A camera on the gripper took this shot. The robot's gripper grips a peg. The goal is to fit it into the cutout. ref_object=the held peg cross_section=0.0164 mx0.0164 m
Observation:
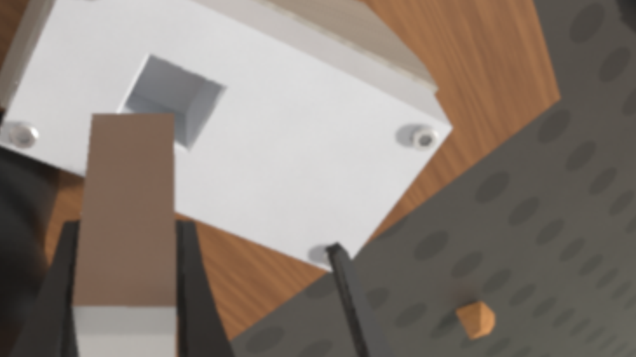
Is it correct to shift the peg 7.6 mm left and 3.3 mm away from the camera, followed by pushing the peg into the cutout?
No. That move goes the wrong way. Tilt the peg's tail end 9° towards the camera, pivoting on its tip. Turn it 25° clockwise, as seen from its tail end. Move the peg 7.6 mm right and 3.3 mm away from the camera. Then push it straight in.

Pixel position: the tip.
(133,144)

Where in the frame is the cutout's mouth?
(169,104)

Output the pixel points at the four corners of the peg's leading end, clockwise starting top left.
(91,113), (174,113), (173,173), (96,173)

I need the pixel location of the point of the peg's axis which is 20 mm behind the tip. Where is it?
(130,214)

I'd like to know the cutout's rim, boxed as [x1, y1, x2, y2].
[115, 56, 223, 149]

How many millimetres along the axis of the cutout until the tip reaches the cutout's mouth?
22.9 mm

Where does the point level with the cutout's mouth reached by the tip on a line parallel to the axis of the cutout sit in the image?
(136,91)
